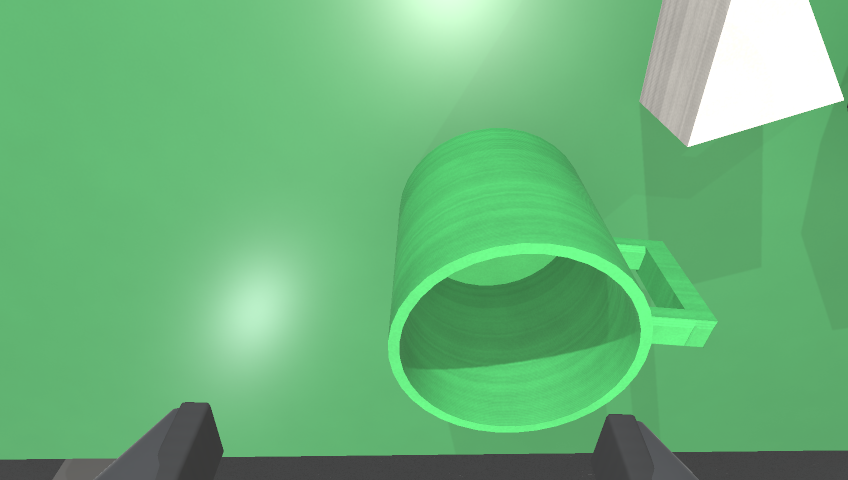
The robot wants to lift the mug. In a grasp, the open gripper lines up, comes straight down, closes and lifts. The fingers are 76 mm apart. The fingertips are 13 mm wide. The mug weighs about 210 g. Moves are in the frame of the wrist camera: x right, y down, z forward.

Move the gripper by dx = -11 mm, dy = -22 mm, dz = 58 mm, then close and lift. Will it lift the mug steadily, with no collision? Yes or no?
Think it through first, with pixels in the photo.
Open fingertips: (257, 287) and (499, 294)
Their height above the table: 68 mm
Way in: clear.
The fingers overlap it by 13 mm from their tips.
Width at the pads: 6 mm
Once gripped, the pads press on it head-on.
Weight: about 210 g
Center of mass: (515, 261), 44 mm horizontally from the middle of where it's gripped
The pads can hold that.
Answer: Yes

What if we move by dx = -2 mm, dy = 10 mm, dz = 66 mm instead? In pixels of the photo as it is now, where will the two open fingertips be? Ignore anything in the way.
(292, 383) and (522, 389)

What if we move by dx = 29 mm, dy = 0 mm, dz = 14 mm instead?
(369, 404) and (702, 414)

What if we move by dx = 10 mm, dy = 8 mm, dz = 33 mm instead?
(307, 413) and (594, 421)

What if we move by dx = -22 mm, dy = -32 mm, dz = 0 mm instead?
(108, 268) and (489, 280)

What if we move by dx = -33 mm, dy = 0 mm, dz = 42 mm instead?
(159, 372) and (430, 380)

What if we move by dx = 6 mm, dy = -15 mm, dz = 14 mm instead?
(271, 338) and (605, 348)

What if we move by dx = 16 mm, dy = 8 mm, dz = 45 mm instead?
(337, 396) and (600, 403)

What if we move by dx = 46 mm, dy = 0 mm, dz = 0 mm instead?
(447, 427) and (823, 437)
